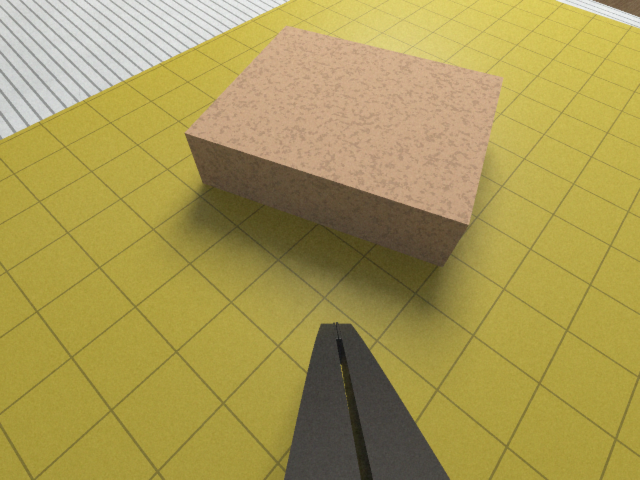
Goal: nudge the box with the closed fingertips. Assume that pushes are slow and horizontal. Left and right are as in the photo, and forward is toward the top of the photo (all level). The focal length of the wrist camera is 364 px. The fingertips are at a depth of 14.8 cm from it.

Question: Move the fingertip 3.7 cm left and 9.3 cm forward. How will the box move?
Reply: It slides, and turns clockwise by about 15° (seen from above).

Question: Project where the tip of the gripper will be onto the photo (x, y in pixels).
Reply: (264, 167)
